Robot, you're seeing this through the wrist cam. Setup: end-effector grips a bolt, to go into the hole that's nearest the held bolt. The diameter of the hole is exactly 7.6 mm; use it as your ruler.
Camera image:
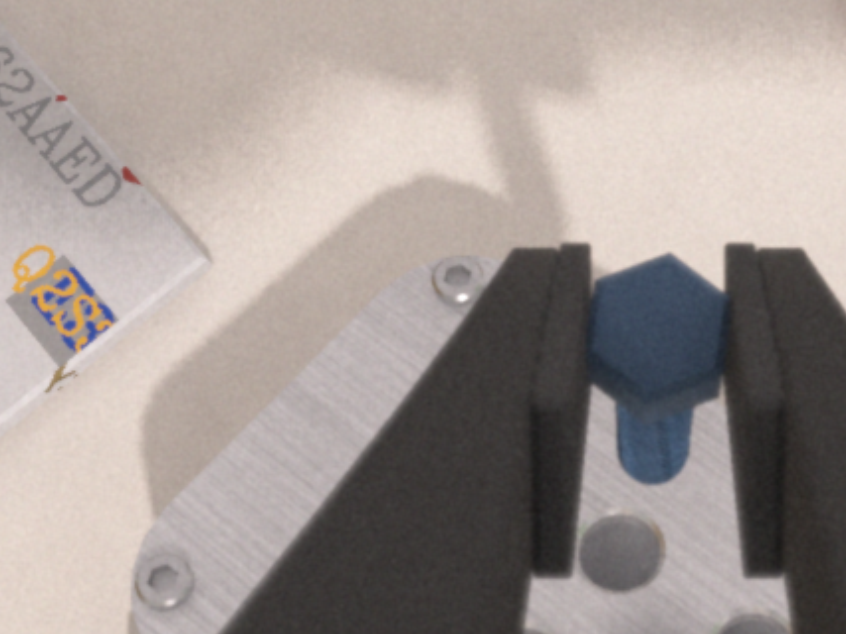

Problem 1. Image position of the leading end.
(652, 451)
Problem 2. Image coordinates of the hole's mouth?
(619, 550)
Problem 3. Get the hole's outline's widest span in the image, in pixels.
82
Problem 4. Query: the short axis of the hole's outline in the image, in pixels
77
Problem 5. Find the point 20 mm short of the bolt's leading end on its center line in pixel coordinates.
(655, 380)
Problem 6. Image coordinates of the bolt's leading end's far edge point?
(651, 417)
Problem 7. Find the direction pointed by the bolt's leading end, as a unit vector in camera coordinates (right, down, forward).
[-0.01, 0.35, 0.94]
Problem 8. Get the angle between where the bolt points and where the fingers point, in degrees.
35
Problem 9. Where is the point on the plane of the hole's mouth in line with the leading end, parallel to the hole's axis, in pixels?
(653, 551)
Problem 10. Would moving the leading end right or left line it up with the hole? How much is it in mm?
3.1 mm left
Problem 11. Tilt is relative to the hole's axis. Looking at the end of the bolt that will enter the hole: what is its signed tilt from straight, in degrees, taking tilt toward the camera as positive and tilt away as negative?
-10°
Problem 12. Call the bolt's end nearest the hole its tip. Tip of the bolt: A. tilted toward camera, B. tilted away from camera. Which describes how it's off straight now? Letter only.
B
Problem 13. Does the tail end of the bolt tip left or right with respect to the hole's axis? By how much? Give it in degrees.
0 degrees
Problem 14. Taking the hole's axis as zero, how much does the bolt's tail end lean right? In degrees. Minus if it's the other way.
0
